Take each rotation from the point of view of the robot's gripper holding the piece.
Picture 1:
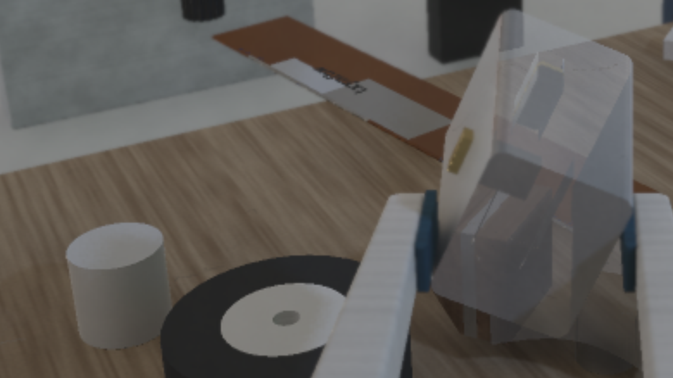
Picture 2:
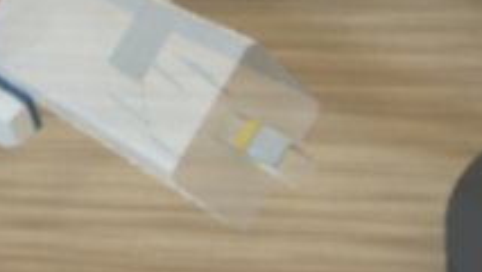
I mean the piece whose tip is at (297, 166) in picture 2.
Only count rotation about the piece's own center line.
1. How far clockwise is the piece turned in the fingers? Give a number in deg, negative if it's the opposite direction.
24
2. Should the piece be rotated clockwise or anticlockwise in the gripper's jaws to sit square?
Anticlockwise
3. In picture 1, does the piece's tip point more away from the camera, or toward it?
Away
